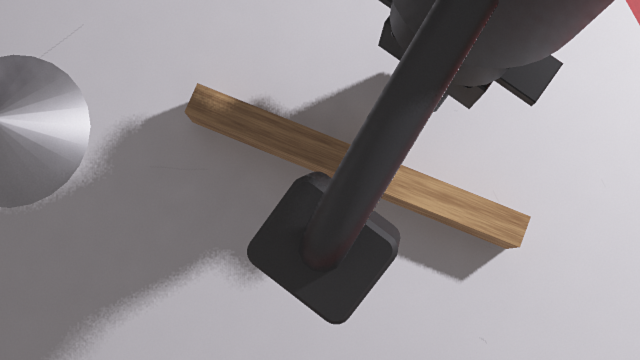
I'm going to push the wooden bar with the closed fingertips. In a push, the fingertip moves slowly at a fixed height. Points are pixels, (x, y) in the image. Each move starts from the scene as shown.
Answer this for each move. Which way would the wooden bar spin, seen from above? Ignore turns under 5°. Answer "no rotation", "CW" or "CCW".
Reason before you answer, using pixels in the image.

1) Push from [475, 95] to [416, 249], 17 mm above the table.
Center of mass: [354, 167]
Looking along the push, its line passes 44 mm left of the center of mass.
Pushing on the left turns it clockwise.
Answer: CW

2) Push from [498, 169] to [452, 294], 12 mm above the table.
Center of mass: [354, 167]
Looking along the push, its line passes 69 mm left of the center of mass.
Pushing on the left turns it clockwise.
Answer: CW

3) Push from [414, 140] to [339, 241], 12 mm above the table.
Center of mass: [354, 167]
Looking along the push, its line passes 16 mm left of the center of mass.
Pushing on the left turns it clockwise.
Answer: CW
